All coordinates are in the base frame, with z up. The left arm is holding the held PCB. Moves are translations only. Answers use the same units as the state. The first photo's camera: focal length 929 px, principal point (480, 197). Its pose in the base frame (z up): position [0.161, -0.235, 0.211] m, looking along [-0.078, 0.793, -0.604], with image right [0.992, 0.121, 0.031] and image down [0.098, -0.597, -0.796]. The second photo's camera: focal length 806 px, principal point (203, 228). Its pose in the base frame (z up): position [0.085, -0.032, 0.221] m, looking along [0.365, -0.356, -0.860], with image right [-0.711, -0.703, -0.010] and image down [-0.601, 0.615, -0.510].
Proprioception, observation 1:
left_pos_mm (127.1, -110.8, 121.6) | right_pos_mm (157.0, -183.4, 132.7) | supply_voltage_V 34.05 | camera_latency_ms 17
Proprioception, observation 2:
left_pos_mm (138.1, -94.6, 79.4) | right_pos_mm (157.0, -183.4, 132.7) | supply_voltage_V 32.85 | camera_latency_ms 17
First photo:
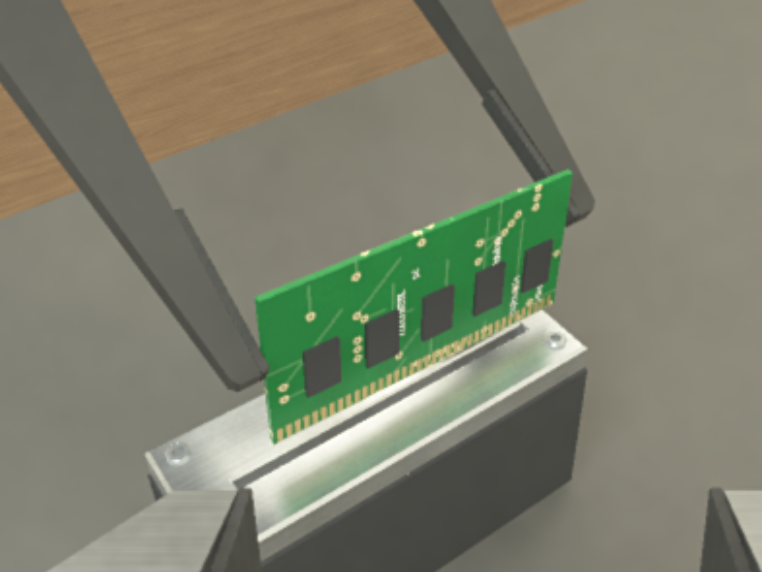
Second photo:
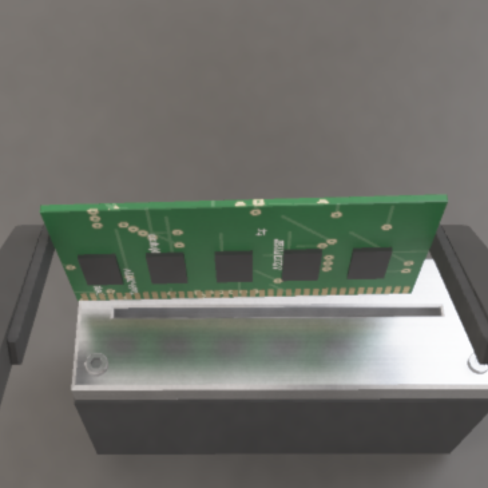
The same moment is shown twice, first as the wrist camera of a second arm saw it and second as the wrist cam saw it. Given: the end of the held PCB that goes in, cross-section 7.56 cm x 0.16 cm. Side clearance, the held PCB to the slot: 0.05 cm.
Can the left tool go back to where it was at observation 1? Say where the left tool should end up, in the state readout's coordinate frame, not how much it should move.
(127.1, -110.8, 121.6)
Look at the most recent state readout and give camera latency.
17 ms
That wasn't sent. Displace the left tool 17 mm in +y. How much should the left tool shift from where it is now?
(0.0, 17.0, 0.0)
